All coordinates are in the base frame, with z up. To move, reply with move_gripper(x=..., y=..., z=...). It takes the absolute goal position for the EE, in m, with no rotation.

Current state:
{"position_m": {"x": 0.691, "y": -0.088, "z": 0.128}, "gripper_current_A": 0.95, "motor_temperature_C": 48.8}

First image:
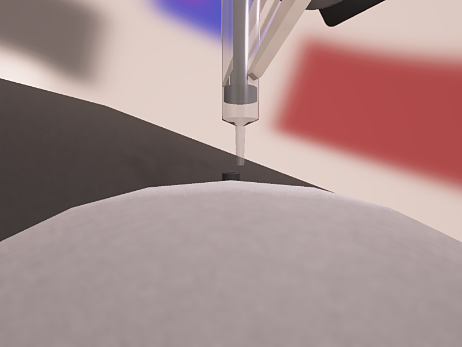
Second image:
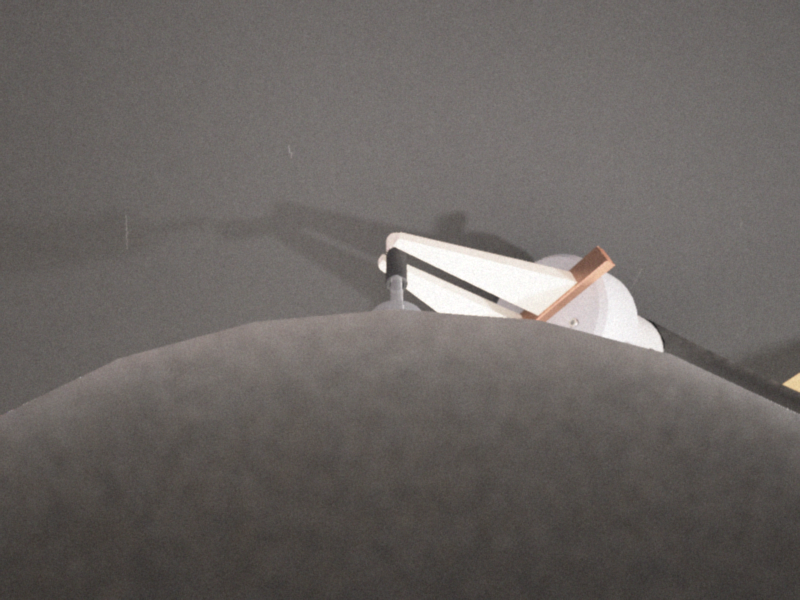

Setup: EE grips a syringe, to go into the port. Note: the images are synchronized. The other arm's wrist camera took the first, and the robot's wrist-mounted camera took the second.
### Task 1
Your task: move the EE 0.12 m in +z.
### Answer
move_gripper(x=0.691, y=-0.088, z=0.248)
